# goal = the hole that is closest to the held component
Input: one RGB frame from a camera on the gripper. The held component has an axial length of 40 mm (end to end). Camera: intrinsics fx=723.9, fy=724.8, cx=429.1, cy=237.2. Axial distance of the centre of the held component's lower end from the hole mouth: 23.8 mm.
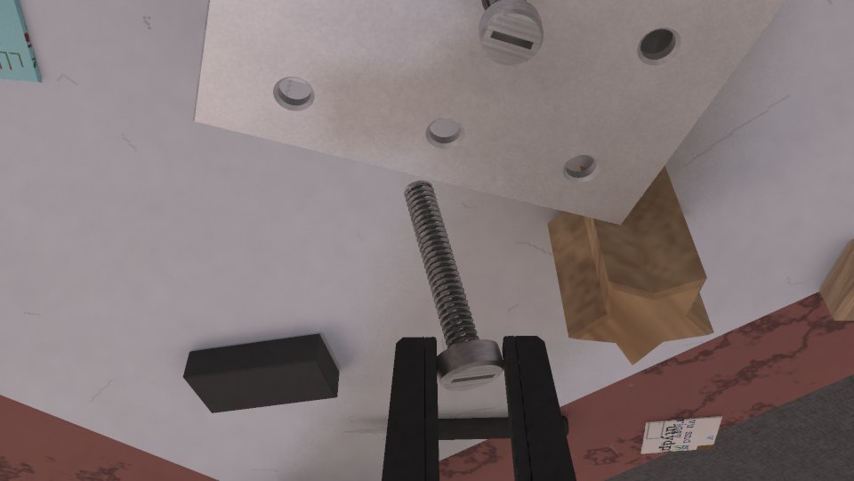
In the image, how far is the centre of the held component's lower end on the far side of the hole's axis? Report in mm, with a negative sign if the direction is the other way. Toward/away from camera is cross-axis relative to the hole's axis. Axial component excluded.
-5.0
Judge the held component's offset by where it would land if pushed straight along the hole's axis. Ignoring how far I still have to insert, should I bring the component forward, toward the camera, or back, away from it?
I should bring it back.
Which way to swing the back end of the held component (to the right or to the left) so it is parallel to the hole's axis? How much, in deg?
Left, 13°
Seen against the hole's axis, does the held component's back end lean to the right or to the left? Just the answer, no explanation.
Right
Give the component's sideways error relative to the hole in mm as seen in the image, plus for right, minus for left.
-6.1 mm
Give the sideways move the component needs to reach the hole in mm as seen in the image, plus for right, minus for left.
+6.1 mm
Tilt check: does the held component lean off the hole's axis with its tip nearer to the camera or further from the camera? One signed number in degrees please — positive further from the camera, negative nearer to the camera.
-13
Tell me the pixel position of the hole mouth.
[445, 133]
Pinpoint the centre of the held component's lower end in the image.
[417, 188]
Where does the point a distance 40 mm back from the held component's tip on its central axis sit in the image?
[472, 376]
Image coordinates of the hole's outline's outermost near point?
[444, 120]
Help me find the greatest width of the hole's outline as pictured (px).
31 px
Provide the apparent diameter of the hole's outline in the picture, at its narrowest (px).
25 px
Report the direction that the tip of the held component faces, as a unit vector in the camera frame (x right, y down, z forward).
[-0.24, -0.83, 0.51]
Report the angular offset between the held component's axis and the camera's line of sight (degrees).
55°
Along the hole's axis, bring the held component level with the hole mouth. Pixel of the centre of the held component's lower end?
[417, 116]
